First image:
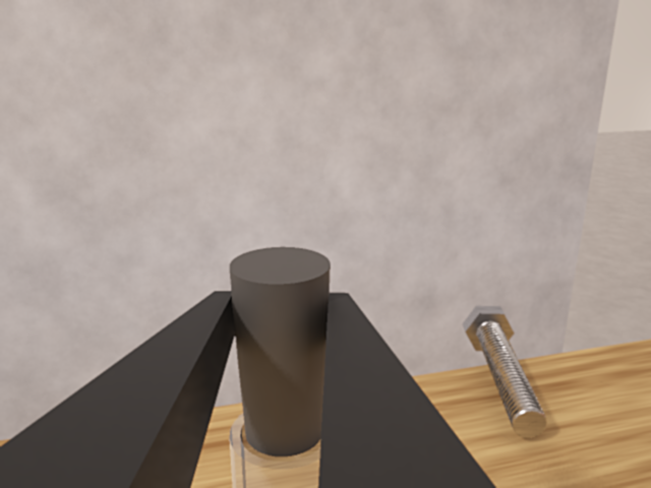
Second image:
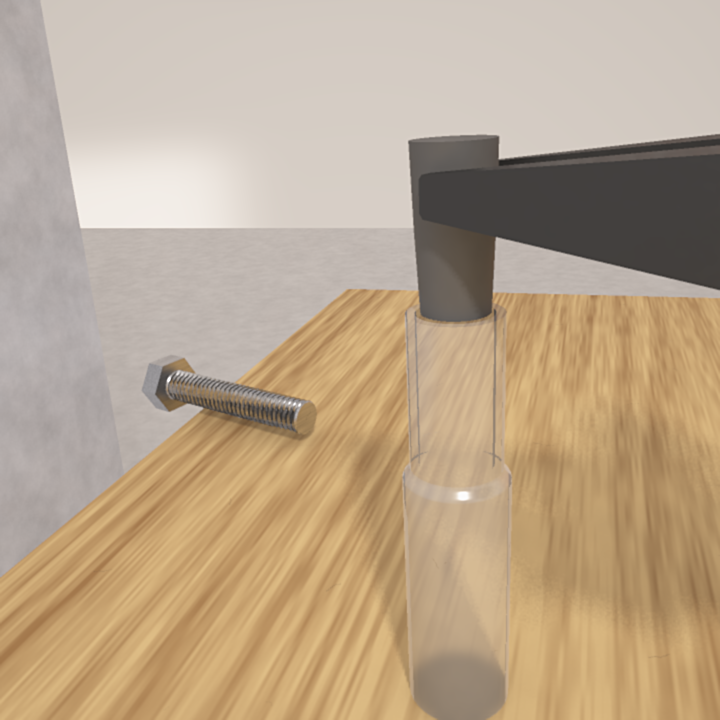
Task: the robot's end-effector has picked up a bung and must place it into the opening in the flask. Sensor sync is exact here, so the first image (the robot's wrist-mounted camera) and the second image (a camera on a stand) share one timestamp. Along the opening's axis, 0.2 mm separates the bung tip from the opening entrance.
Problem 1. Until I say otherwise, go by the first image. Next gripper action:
It's lined up and straight, so push it straight in.

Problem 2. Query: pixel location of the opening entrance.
x=284, y=431

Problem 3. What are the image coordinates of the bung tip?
x=284, y=431

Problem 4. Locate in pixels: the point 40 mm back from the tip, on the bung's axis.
x=280, y=285

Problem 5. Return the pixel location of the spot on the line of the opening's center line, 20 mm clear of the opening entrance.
x=282, y=362

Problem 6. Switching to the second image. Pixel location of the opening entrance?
x=455, y=312

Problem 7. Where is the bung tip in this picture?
x=455, y=311

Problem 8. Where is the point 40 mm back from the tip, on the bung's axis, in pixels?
x=453, y=160

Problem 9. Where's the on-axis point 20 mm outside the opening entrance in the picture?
x=454, y=239

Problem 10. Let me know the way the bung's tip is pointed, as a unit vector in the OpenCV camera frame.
[0.06, 0.94, 0.34]

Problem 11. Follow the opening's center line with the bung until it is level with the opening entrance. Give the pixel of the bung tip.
x=455, y=312

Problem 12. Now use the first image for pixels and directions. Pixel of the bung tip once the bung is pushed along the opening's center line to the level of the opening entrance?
x=284, y=431

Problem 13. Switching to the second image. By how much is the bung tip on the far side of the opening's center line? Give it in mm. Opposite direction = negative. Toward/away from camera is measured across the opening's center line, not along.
0
